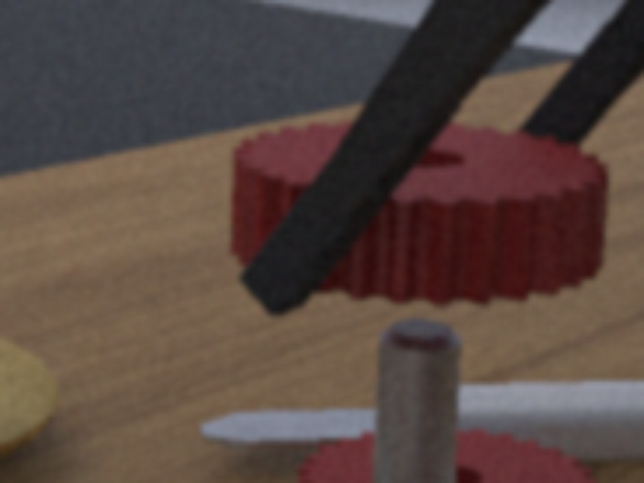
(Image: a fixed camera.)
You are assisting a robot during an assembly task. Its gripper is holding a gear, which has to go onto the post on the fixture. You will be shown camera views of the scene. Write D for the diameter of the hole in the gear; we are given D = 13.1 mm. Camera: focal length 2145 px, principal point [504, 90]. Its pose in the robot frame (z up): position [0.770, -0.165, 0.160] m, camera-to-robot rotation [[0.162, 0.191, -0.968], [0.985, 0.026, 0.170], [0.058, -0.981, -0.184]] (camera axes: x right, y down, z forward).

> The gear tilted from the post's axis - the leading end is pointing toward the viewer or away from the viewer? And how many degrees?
toward, 0.1 degrees

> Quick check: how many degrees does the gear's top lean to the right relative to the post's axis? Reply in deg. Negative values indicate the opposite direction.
0.0

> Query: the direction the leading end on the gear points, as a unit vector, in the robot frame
[0.00, 0.00, -1.00]

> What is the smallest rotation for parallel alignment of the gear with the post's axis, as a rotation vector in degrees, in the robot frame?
[0, 0, 0]

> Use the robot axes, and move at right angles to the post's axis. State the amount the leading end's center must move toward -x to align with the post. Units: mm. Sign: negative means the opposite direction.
-1.0

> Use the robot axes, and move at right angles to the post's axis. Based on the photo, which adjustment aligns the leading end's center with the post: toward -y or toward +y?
+y

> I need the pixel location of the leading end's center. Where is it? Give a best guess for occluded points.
[417, 253]

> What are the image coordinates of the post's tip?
[421, 327]

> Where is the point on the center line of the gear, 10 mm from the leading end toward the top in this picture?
[420, 188]

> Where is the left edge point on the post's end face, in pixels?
[390, 326]

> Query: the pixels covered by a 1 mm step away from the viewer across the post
1.9

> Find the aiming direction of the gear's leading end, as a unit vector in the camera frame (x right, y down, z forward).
[-0.06, 0.98, 0.18]

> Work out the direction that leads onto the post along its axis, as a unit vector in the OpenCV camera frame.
[-0.06, 0.98, 0.18]

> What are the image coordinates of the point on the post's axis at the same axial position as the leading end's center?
[425, 254]

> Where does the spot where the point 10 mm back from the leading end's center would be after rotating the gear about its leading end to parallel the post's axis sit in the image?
[420, 188]

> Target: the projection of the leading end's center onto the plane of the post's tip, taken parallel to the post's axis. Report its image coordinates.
[413, 325]
